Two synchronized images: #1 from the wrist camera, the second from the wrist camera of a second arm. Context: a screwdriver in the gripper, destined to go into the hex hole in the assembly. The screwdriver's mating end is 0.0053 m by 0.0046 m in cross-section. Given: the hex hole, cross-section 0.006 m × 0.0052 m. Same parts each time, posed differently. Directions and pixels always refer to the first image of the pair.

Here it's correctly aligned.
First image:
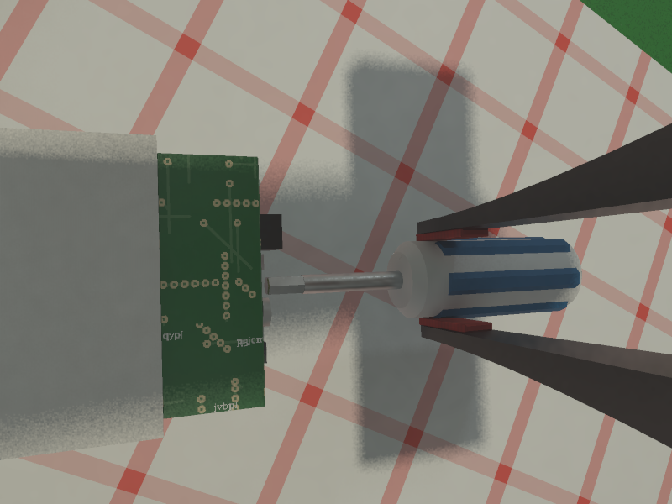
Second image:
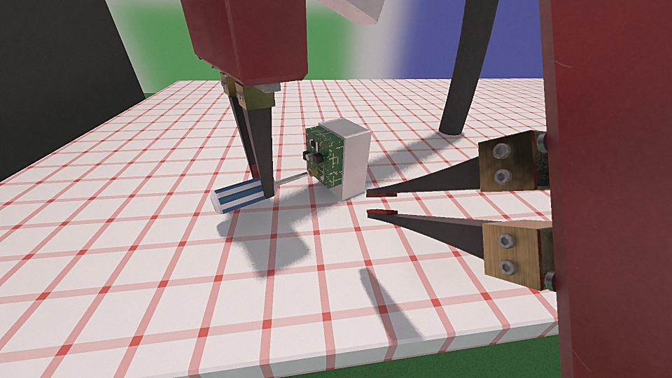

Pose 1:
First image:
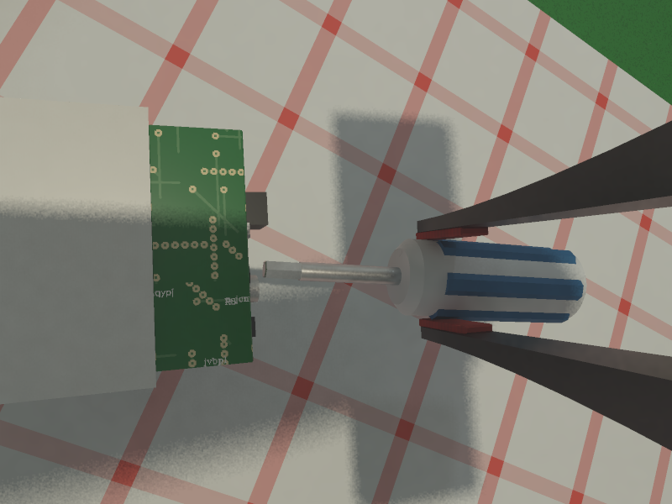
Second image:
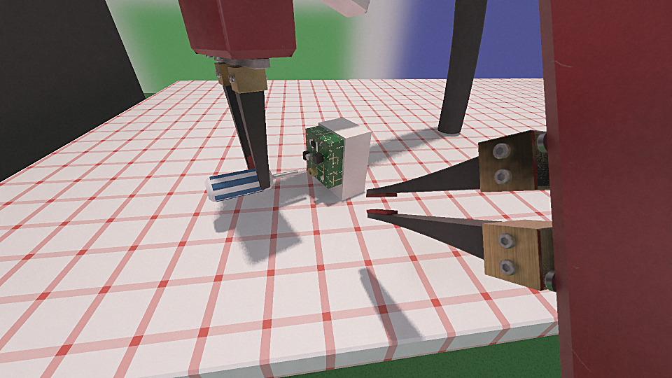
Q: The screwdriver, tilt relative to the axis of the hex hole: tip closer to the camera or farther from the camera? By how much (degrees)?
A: farther, 3°
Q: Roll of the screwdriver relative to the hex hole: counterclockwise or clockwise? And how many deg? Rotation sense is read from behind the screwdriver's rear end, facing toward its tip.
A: counterclockwise, 5°
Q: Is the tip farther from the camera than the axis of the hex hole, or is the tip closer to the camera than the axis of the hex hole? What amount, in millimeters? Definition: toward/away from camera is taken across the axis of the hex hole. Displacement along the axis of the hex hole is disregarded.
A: closer, 4.9 mm
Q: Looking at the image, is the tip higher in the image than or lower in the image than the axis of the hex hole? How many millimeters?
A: higher, 0.4 mm
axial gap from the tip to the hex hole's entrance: 5.6 mm

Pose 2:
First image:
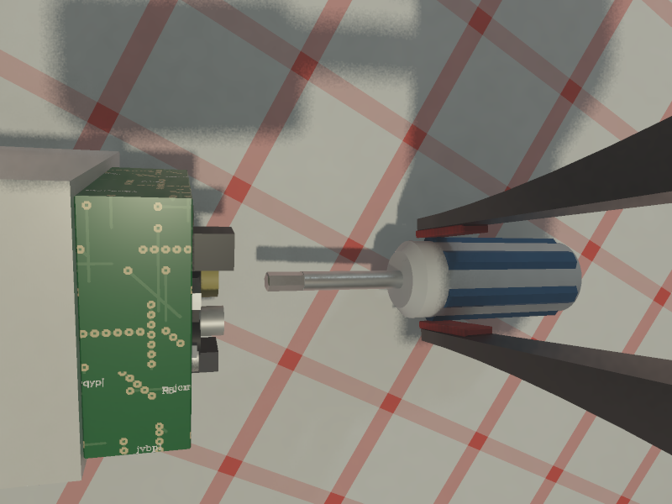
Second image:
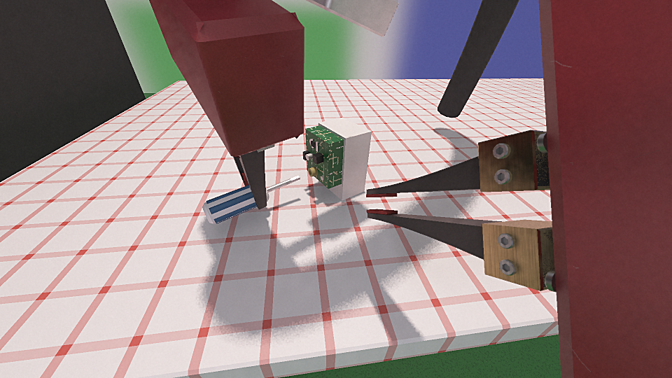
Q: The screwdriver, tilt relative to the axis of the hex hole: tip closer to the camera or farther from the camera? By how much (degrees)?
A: closer, 5°
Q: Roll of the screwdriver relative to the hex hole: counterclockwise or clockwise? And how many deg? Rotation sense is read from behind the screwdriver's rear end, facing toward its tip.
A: counterclockwise, 8°
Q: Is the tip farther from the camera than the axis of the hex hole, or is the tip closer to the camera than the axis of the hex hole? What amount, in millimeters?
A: farther, 3.8 mm
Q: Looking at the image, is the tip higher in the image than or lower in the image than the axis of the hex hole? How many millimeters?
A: lower, 1.4 mm
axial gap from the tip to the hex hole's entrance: 13.0 mm

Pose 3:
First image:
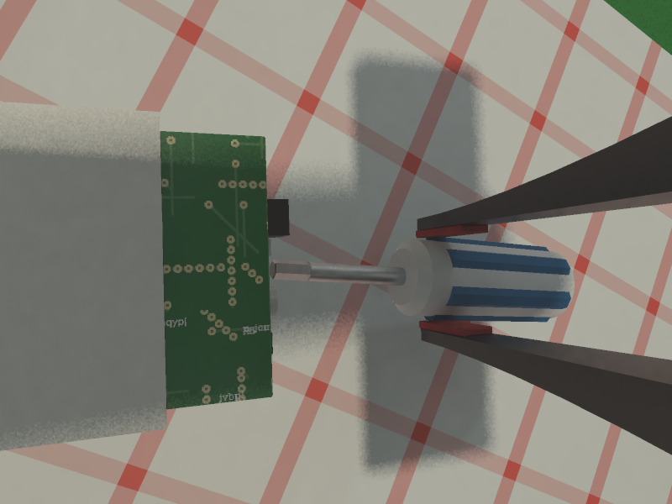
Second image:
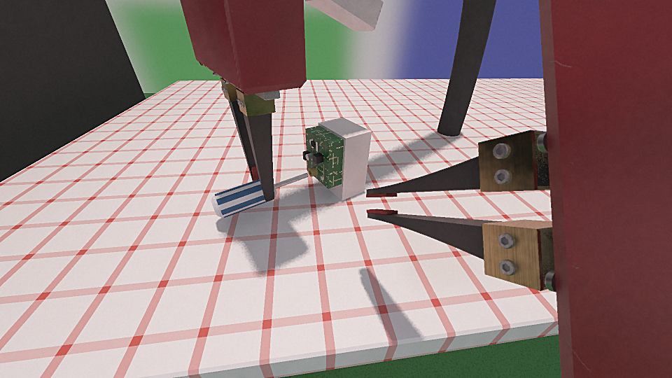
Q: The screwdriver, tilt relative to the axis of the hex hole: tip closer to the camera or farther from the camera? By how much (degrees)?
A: closer, 5°
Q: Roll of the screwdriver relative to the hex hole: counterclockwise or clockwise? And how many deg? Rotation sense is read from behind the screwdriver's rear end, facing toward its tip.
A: counterclockwise, 20°
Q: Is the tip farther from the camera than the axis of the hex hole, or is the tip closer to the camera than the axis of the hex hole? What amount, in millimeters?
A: farther, 0.4 mm
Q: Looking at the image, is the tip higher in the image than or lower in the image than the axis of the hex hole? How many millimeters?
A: higher, 1.7 mm
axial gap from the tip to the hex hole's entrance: 4.6 mm
